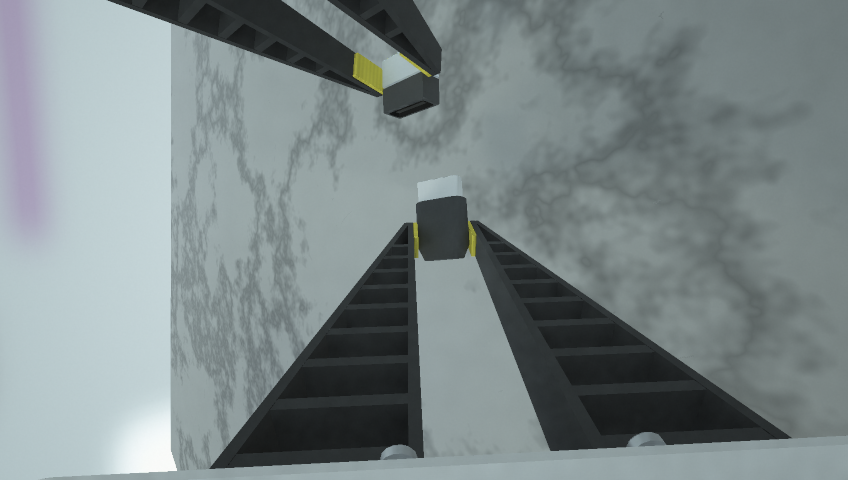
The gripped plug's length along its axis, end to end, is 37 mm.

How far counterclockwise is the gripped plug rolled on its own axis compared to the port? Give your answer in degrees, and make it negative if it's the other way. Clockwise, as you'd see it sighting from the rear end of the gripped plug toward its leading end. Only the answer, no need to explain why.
-14.9
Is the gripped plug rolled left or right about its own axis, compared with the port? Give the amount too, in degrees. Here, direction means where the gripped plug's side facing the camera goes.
right, 14.9°
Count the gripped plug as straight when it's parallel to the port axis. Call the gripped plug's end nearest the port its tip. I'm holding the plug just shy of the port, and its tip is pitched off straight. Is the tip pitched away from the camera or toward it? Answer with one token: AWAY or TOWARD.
AWAY
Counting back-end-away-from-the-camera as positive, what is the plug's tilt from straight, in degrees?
-6.2 degrees
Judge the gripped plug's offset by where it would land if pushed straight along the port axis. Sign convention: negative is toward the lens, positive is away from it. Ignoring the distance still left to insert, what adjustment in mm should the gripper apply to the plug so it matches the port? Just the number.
-13.4
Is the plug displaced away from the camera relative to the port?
Yes
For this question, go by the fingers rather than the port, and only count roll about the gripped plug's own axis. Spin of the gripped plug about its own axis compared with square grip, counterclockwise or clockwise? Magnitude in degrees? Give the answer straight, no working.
counterclockwise, 29.4°
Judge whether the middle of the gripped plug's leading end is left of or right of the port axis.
right
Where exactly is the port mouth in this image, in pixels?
(410, 109)
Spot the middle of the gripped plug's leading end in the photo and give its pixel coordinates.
(439, 180)
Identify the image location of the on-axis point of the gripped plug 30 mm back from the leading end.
(443, 243)
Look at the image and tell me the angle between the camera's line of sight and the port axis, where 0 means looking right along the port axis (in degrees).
69.6°
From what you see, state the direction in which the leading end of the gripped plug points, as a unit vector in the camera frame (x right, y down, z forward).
[-0.06, -0.99, 0.11]
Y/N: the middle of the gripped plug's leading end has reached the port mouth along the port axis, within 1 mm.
no
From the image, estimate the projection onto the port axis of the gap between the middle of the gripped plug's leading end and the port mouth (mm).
28.7 mm
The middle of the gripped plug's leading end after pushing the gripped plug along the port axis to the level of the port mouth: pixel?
(437, 119)
